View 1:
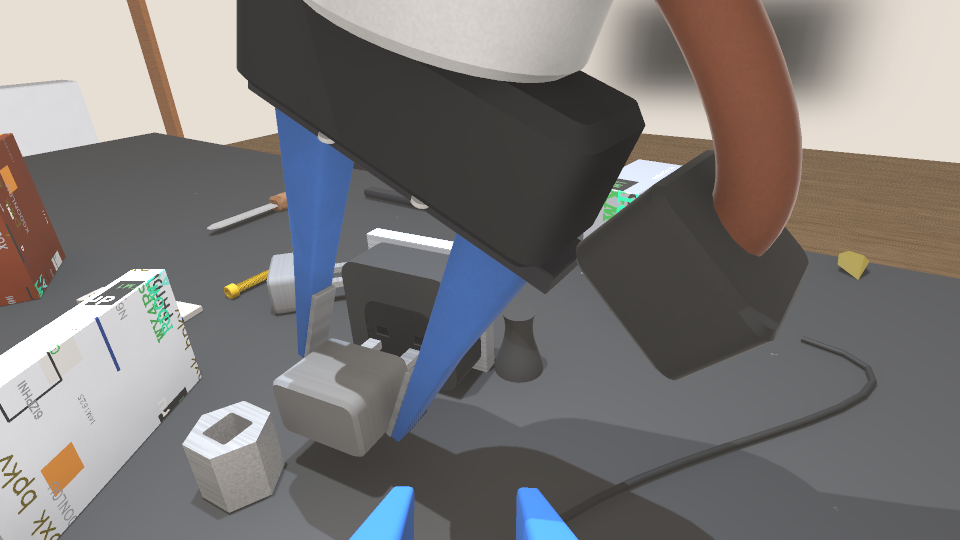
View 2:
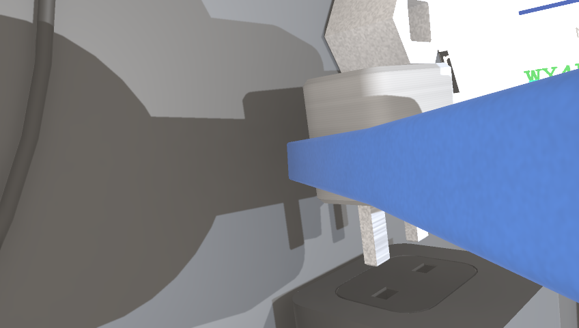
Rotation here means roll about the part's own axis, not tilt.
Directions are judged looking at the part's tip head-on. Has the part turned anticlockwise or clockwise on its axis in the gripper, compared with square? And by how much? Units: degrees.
Clockwise, 24 deg
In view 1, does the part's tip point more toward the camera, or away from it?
Away
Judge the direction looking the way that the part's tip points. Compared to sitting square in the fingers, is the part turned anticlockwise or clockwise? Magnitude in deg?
Anticlockwise, 24 deg
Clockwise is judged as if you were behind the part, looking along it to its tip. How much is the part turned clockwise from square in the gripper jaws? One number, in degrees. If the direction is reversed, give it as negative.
-24
